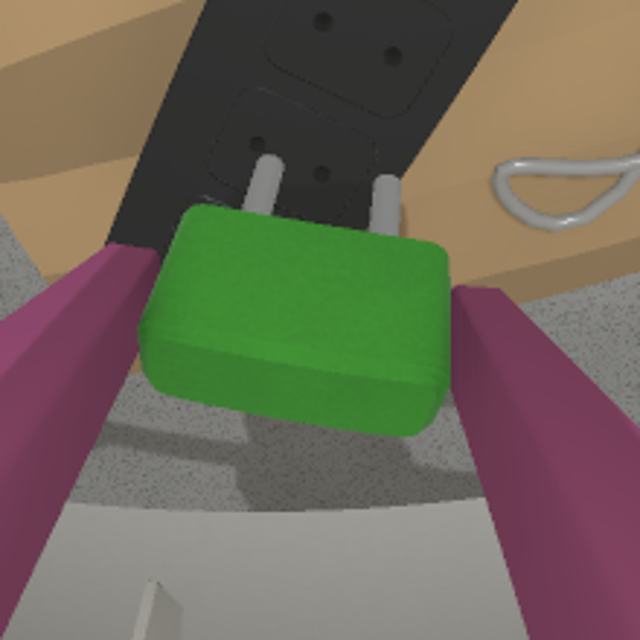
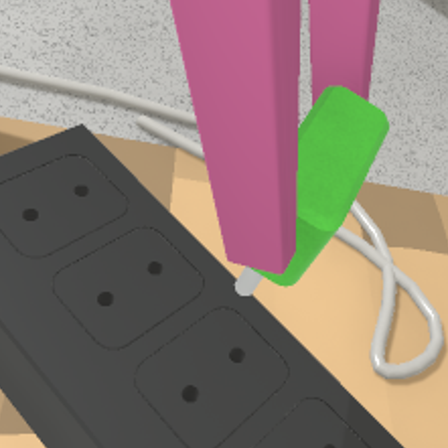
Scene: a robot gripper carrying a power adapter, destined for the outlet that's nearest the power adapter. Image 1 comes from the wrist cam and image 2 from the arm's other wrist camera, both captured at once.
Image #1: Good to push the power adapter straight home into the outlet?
Not yet. Swing the power adapter's rear end 3 deg right and 5 deg toward the camera, pivoting on its tip. Twist it 20 deg clockwise, as seen from its rear end. Move the power adapter 3.7 mm right and 1.6 mm away from the camera. Then push it straight in.
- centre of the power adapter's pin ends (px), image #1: [329, 173]
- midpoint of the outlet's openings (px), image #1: [358, 39]
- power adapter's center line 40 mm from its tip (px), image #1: [289, 382]
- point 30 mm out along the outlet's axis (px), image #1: [355, 96]
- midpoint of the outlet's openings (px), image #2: [214, 373]
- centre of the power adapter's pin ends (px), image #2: [261, 258]
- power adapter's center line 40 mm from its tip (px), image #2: [332, 151]
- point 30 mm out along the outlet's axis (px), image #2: [240, 319]
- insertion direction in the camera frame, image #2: [-0.32, 0.69, 0.65]
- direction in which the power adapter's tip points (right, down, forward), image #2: [-0.39, 0.61, 0.69]
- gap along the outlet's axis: 61.1 mm
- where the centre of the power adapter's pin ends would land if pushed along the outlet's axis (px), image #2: [204, 382]
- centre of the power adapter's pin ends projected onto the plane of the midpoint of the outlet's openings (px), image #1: [343, 32]
